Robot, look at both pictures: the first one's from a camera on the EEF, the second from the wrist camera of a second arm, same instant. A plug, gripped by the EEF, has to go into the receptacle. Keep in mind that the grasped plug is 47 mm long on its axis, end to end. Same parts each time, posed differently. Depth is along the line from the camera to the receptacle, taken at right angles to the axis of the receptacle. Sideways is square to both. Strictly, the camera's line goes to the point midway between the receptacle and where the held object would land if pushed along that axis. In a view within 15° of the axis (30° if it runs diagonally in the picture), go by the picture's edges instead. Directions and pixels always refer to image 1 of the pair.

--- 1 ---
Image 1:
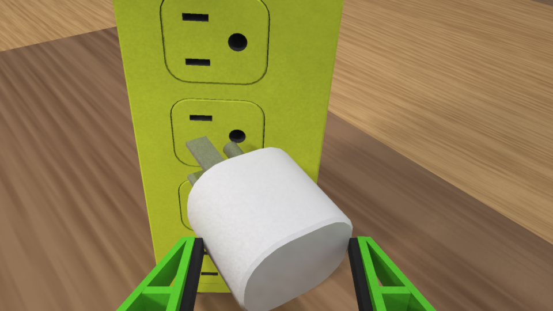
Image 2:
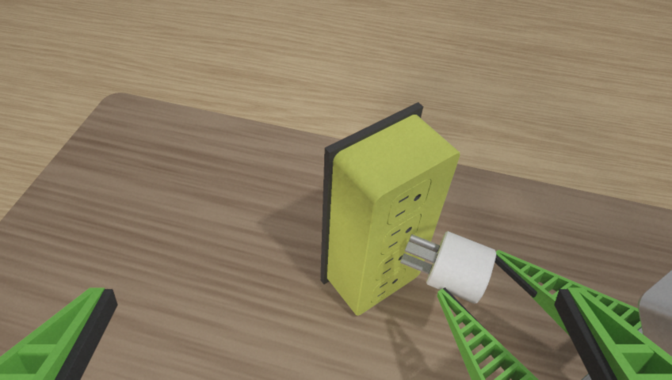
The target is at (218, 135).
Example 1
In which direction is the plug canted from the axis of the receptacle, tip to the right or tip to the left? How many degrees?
Left, 31°
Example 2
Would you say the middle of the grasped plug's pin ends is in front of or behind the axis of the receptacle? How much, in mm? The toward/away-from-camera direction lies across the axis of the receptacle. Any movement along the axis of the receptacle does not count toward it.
Behind, 1 mm
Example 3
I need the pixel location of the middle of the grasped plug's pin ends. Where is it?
(211, 152)
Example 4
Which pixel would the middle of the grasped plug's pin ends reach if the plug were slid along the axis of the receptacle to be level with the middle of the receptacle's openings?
(213, 138)
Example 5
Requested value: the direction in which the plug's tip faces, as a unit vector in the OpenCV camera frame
[-0.53, -0.57, 0.62]
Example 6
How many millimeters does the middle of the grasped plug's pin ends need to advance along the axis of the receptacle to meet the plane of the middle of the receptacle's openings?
7 mm

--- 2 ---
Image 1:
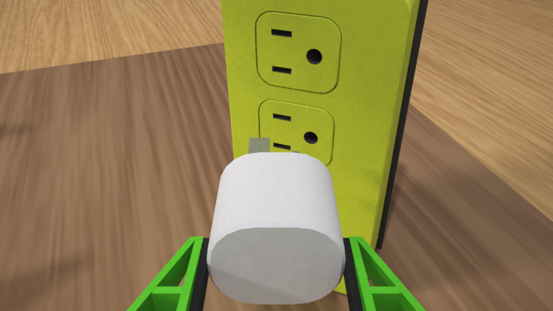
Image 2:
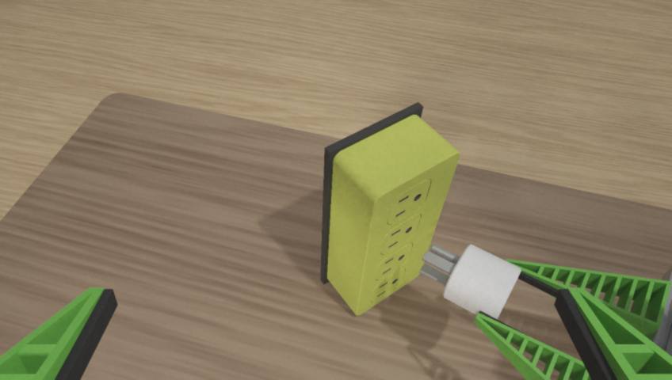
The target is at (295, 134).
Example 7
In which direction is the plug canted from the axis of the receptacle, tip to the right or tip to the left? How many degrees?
Left, 17°
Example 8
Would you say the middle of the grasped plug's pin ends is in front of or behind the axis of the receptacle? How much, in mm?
In front, 5 mm
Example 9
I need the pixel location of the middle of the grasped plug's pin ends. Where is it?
(276, 156)
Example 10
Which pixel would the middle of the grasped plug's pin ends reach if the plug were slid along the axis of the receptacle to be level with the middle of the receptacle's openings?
(296, 123)
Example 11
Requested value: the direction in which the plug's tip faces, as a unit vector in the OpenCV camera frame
[0.00, -0.54, 0.84]
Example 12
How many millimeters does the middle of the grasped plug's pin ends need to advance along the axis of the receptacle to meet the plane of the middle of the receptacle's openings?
21 mm

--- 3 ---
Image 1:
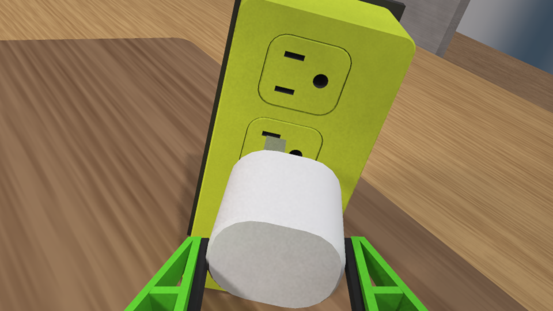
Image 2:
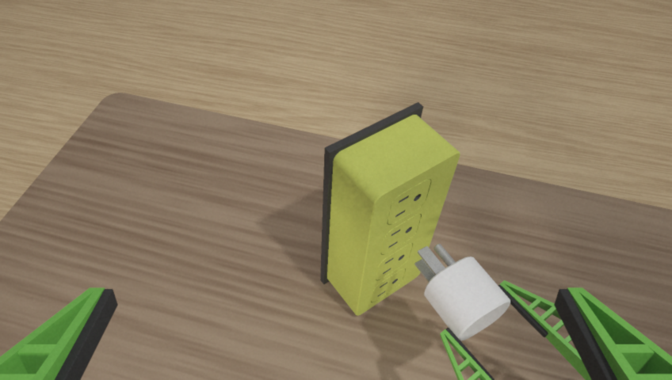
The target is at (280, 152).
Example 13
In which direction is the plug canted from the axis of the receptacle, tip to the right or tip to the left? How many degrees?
Right, 5°
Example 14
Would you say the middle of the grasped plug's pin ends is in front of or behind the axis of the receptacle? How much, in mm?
In front, 11 mm
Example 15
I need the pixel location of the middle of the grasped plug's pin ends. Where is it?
(287, 159)
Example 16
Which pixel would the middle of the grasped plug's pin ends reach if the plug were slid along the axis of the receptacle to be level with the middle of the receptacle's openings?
(286, 127)
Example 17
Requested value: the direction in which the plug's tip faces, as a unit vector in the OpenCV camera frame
[0.09, -0.51, 0.86]
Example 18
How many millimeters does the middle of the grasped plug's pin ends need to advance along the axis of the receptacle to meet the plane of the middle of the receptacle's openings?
21 mm

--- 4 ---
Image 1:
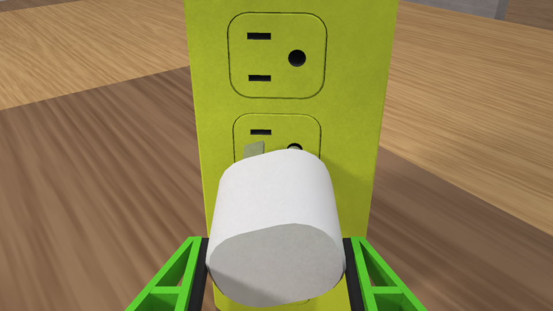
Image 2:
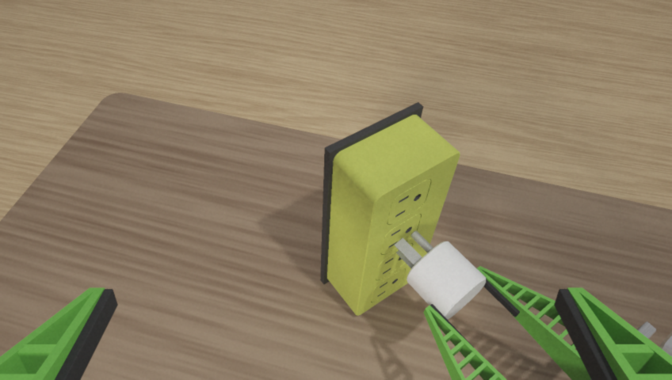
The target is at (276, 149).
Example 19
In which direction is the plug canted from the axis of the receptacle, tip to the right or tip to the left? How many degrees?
Left, 3°
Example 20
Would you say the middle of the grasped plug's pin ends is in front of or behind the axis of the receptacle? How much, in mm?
0 mm
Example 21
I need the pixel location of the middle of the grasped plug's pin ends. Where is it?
(276, 156)
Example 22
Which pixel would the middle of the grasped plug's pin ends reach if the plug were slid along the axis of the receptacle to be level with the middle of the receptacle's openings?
(276, 149)
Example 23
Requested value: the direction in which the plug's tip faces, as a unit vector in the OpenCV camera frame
[0.00, -0.54, 0.84]
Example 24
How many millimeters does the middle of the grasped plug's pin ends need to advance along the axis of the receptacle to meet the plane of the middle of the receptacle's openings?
4 mm
